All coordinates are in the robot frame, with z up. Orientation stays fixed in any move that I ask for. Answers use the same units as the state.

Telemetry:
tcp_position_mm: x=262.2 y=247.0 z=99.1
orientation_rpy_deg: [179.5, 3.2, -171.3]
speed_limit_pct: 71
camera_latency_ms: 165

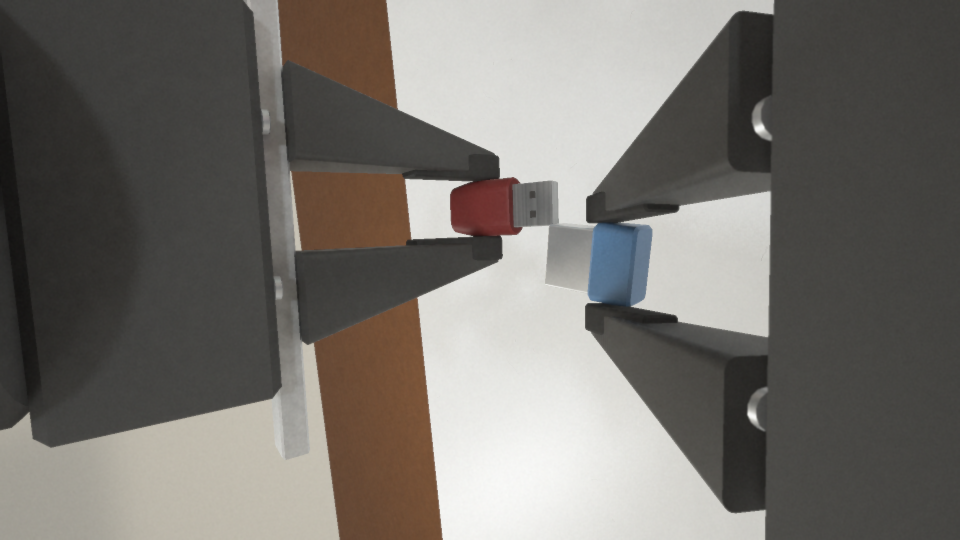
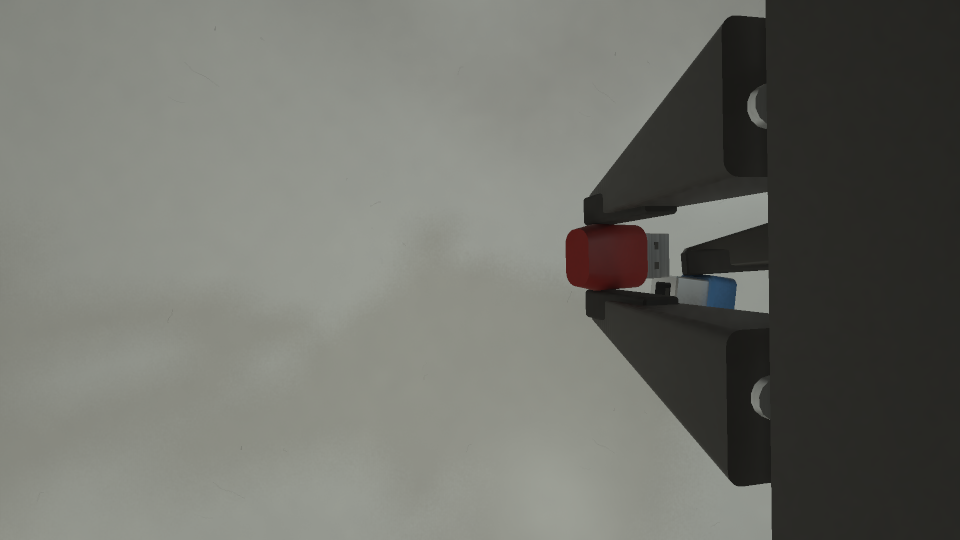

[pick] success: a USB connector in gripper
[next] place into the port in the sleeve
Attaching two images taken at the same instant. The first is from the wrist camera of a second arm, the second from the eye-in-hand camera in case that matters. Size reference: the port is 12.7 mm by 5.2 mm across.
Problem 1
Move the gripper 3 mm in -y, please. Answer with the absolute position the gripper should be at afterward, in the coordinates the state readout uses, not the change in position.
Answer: x=262.2 y=244.0 z=99.1
